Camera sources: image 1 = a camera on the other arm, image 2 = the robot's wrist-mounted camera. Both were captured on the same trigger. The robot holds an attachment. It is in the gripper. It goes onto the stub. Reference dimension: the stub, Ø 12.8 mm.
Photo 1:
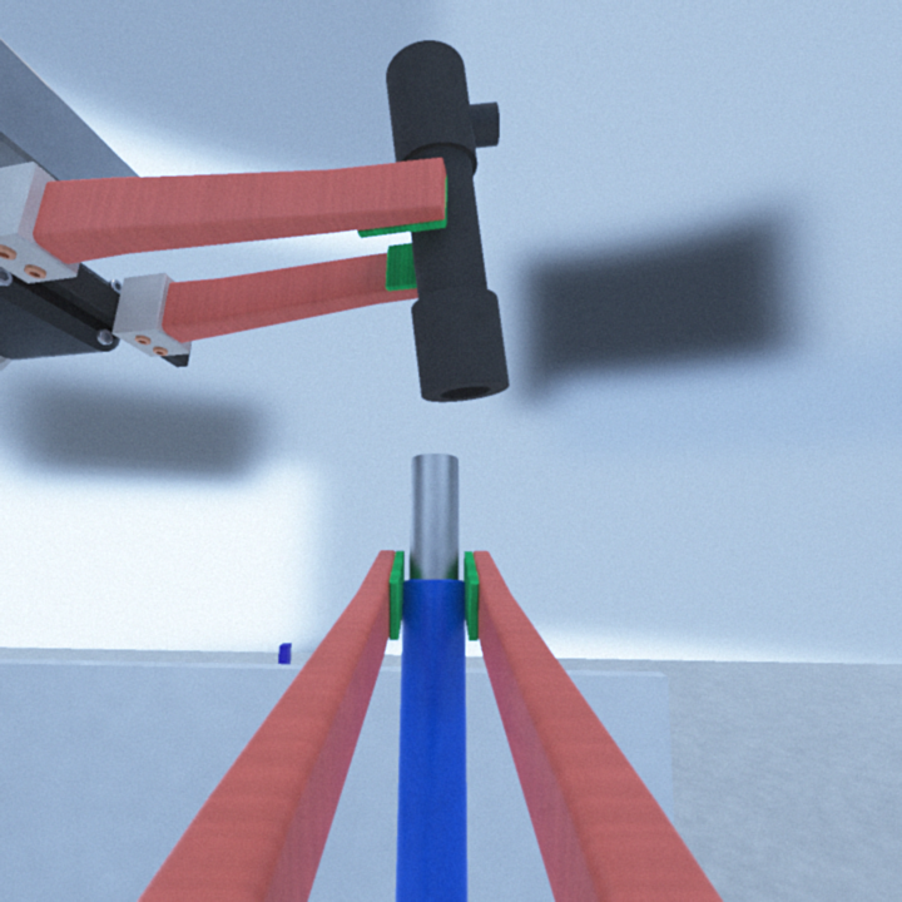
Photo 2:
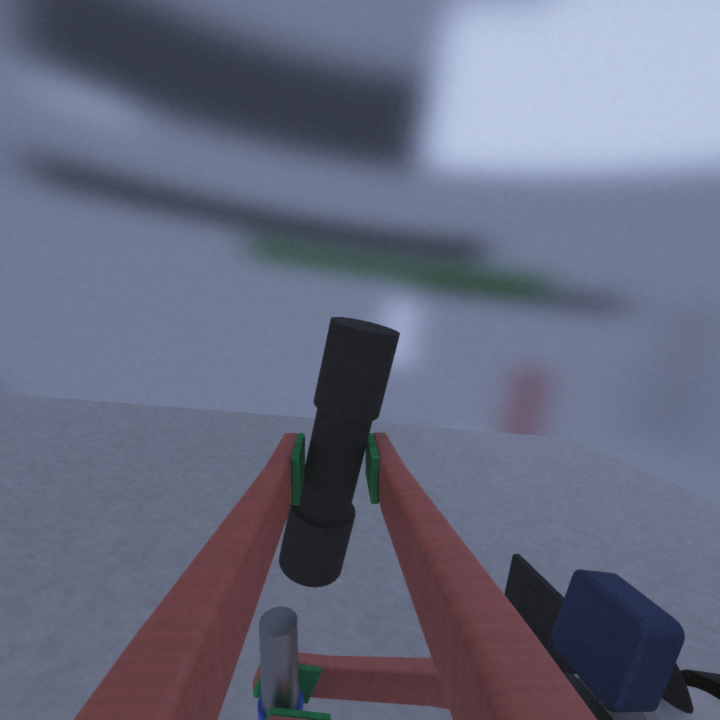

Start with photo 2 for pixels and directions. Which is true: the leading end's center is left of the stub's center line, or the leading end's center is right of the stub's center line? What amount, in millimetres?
right, 11.4 mm
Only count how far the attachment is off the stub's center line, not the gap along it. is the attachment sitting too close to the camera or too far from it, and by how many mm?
too far from the camera, 8.8 mm
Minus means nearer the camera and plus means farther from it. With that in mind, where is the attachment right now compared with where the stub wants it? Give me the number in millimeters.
+8.8 mm
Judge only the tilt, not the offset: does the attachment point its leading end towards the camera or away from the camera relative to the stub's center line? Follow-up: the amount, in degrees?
away, 6°
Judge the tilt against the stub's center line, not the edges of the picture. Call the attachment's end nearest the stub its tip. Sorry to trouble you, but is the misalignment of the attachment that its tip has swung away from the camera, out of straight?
Yes
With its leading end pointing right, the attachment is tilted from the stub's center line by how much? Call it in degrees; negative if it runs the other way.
-11
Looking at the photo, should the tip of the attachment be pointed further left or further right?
It should be pointed further right.
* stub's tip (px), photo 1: [435, 459]
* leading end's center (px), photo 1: [465, 392]
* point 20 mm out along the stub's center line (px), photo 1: [435, 391]
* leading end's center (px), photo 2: [310, 562]
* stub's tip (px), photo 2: [278, 621]
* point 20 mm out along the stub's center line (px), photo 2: [276, 567]
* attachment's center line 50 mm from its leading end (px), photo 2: [340, 435]
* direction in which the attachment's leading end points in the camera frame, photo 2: [-0.22, 0.95, 0.24]
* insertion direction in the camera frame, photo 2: [-0.01, 0.99, 0.17]
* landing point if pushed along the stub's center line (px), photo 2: [310, 598]
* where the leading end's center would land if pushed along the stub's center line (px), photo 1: [465, 446]
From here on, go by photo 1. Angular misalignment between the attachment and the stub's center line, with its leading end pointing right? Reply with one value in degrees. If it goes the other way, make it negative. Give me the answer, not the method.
7
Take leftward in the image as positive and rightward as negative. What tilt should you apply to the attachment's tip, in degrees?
7°
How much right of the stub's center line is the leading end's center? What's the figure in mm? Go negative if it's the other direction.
7.9
